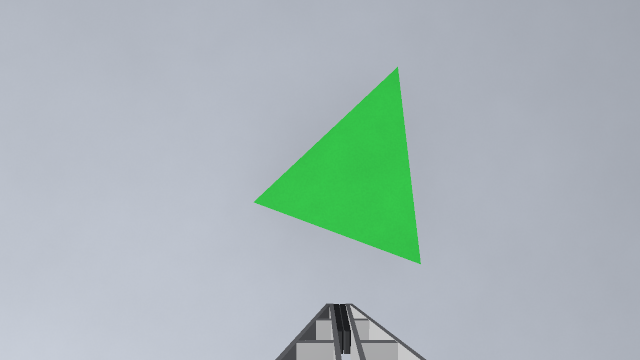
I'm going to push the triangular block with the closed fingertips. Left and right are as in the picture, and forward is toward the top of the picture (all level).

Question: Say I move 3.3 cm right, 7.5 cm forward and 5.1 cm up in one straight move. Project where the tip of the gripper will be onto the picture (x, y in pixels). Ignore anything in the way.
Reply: (467, 107)

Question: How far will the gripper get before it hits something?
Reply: All the way

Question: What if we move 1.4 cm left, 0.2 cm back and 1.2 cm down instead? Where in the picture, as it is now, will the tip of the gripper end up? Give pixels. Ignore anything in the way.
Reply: (307, 309)

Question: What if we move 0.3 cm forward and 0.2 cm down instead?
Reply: (338, 304)
